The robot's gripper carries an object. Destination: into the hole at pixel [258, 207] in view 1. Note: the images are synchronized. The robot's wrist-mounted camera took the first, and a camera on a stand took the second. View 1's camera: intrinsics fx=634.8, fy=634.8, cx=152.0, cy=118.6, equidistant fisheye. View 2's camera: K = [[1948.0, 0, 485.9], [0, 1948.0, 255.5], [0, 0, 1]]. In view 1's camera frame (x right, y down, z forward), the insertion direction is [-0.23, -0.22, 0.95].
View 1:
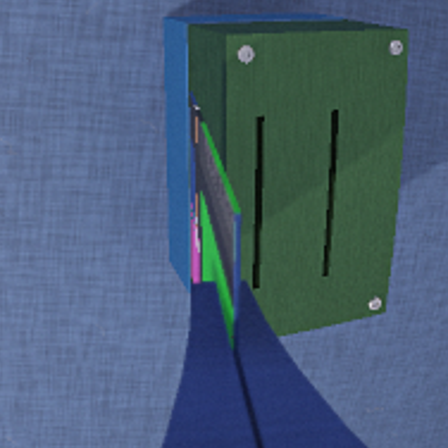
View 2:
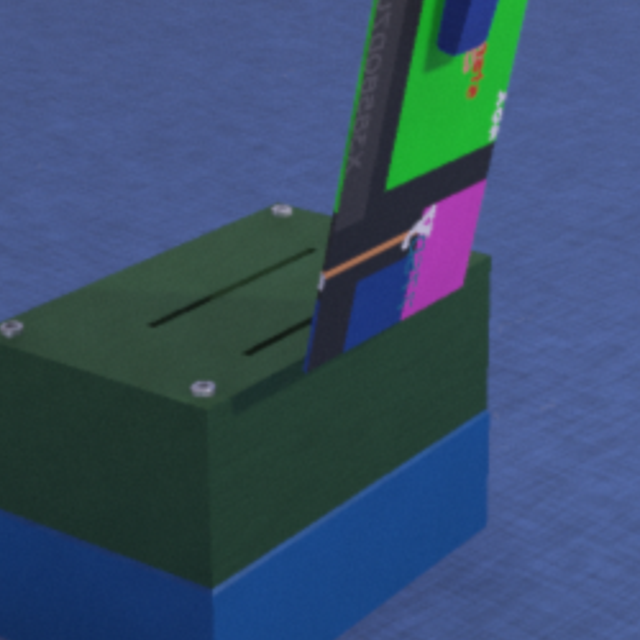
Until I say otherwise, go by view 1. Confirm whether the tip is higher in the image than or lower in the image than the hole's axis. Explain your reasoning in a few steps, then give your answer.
Tip at [192, 188], hole at [258, 207]
Gap along the axis ≈ 5.4 mm
Pushed straight in, it lands at [187, 182]
Its miss has a component of 31.1 px up in the image
Scale that way ≈ 3.24 px/mm
Offset = 31.1 / 3.24 = 9.6 mm
Answer: Higher

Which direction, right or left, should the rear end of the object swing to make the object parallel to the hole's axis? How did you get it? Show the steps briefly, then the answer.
Tip at [192, 188]
50 mm back along its center line: [211, 271]
If it were straight, that would be at [261, 265]
The difference has a component of 48.8 px left
At about 4.65 px/mm, that's 48.8 / 4.65 = 10.5 mm
Its rear end leans asin(10.5 / 50) = 12° that way, so its tip points right
Answer: Right
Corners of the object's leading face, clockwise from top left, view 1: [189, 97], [192, 97], [195, 271], [192, 271]
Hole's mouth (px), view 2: [328, 311]
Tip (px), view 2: [386, 327]
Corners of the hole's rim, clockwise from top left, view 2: [239, 353], [399, 271], [408, 273], [249, 356]
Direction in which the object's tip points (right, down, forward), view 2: [-0.20, 0.87, 0.45]
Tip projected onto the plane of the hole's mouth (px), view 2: [386, 352]
